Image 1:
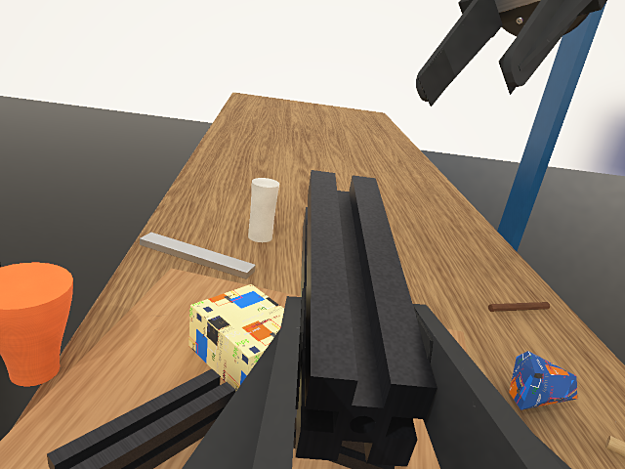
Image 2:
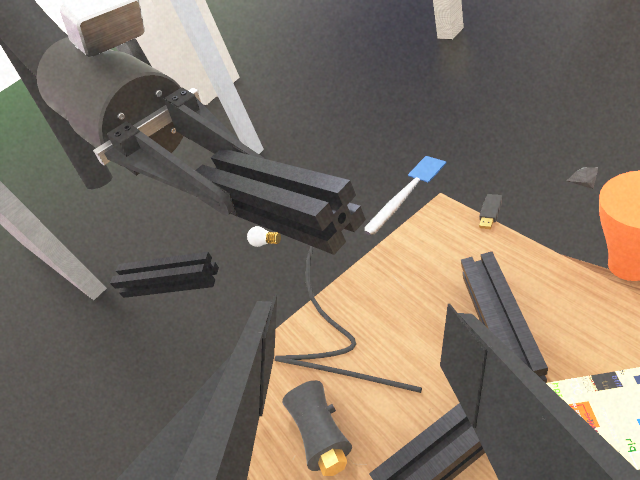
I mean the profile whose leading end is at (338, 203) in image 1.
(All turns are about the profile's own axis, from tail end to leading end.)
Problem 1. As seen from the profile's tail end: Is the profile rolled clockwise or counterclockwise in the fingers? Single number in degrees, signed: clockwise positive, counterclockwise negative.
4
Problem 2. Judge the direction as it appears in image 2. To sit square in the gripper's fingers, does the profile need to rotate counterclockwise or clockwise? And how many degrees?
Clockwise, 4°
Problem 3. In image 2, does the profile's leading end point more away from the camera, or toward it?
Toward
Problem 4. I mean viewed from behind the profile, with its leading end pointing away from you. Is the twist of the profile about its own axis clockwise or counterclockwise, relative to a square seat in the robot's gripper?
Clockwise
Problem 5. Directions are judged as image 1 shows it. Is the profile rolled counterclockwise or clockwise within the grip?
Clockwise
